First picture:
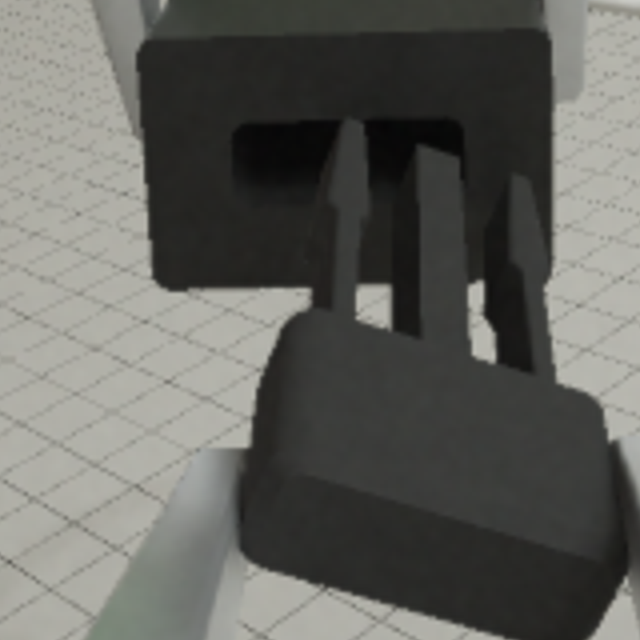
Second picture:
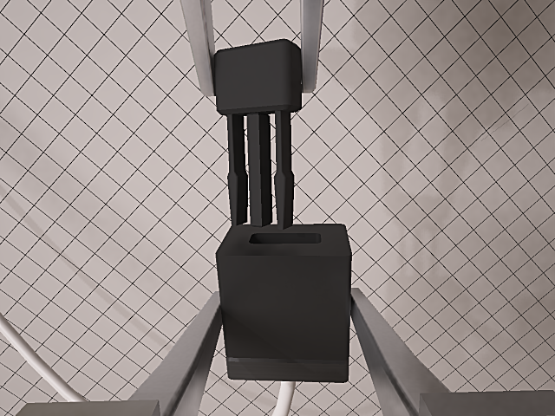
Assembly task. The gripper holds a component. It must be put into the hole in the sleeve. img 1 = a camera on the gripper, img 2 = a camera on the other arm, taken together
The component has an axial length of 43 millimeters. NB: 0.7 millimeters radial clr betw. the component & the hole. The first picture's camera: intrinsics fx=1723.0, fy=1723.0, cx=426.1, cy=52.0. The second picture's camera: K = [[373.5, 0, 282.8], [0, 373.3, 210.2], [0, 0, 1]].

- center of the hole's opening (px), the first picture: [348, 162]
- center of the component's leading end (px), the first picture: [425, 178]
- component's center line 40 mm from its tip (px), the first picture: [434, 532]
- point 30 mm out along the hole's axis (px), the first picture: [331, 320]
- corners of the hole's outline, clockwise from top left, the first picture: [229, 122], [464, 116], [466, 201], [234, 207]
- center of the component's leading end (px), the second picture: [261, 225]
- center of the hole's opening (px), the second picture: [285, 238]
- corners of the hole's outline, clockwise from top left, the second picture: [252, 233], [320, 233], [321, 243], [247, 243]
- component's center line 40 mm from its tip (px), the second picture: [256, 59]
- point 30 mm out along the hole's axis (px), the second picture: [281, 116]
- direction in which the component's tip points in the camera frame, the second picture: [0.02, 0.99, 0.15]
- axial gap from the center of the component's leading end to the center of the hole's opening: 3.4 mm
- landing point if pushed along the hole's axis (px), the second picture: [262, 237]
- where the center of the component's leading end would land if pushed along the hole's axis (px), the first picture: [425, 164]
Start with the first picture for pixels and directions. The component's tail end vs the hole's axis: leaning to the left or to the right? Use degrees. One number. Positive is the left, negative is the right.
-1
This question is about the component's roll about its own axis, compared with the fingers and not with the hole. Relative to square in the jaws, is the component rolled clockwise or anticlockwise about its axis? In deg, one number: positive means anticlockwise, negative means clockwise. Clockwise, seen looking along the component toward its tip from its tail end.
-22
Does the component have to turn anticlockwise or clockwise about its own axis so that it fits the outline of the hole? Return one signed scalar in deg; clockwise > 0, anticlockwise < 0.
-22
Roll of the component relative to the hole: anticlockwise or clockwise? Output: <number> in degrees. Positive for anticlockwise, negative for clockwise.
-22
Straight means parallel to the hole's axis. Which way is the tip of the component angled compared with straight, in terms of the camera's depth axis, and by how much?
Toward the camera, 10°
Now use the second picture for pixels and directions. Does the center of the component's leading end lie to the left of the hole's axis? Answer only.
yes
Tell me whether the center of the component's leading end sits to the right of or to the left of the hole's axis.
left
